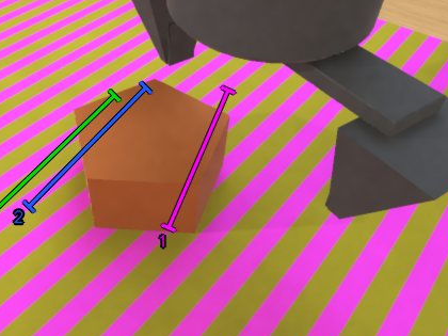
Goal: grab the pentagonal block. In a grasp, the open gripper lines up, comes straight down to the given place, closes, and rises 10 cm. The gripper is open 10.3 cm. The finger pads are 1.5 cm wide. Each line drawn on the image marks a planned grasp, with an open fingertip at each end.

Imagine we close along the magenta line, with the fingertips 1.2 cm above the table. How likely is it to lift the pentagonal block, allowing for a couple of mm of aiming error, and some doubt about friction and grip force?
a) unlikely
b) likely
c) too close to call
b
